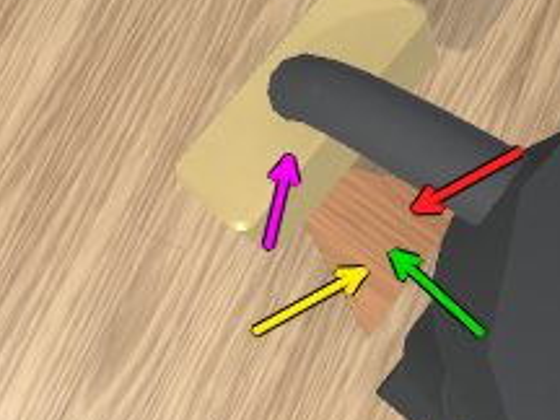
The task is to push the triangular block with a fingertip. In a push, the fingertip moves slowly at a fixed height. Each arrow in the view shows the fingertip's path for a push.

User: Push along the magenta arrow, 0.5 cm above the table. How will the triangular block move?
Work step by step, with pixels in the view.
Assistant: The push goes from [268, 245] to [289, 159].
In the view, it goes mostly up.
The center of mass is at [365, 227].
The push's line passes left of the center of mass.
Pushing up, left of the center of mass, turns it clockwise.
Answer: It slides, and turns clockwise by about 20° (seen from above).
